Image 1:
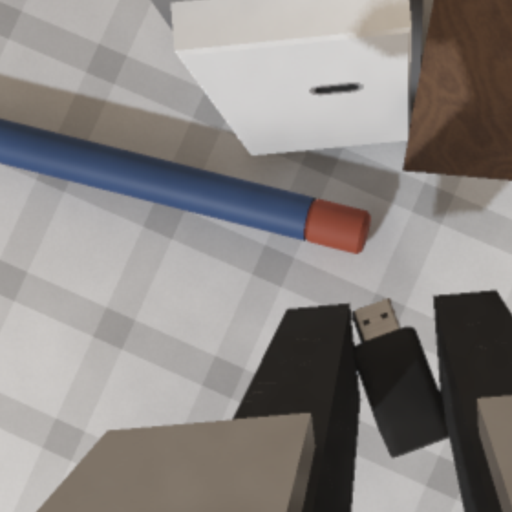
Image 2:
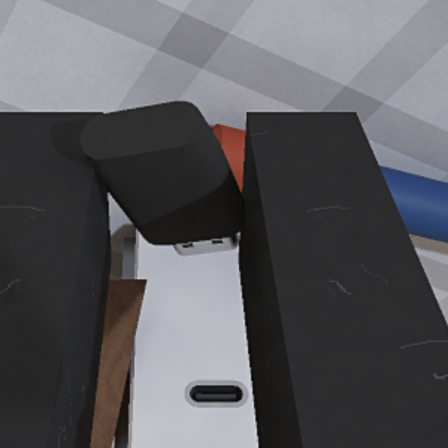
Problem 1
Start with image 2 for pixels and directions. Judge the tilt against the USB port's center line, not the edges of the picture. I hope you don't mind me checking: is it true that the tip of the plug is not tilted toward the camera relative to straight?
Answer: Yes
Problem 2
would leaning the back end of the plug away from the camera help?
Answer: yes
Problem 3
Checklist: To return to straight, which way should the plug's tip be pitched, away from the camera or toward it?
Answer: The tip should be pitched 14° toward the camera.
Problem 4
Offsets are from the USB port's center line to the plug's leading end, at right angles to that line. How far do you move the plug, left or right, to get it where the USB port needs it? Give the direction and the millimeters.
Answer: 3 mm right
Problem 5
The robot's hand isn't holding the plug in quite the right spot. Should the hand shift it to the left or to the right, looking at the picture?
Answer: It should shift it to the right.
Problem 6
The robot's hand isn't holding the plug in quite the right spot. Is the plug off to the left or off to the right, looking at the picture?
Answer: It's off to the left.
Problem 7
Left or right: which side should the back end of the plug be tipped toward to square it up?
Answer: Right
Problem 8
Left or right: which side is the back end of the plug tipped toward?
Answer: Left
